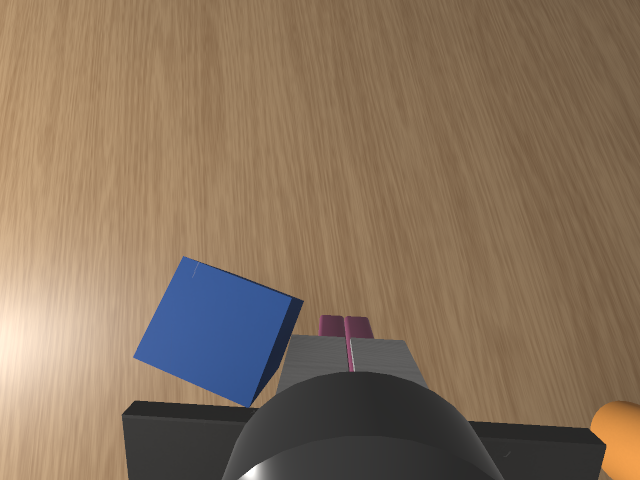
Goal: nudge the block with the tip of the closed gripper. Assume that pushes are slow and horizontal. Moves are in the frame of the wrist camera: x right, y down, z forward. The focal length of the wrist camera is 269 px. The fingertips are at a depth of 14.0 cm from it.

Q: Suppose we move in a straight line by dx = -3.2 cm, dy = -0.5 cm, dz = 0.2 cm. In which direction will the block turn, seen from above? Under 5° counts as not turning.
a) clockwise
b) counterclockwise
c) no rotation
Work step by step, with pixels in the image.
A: The push goes from (342, 335) to (281, 325).
In the image, it goes mostly left.
The center of mass is at (239, 322). Projected to the push's height, it's at (251, 319).
The push's line passes through the center of mass.
Pushing left, through the center of mass, slides it with almost no turn.
Answer: c
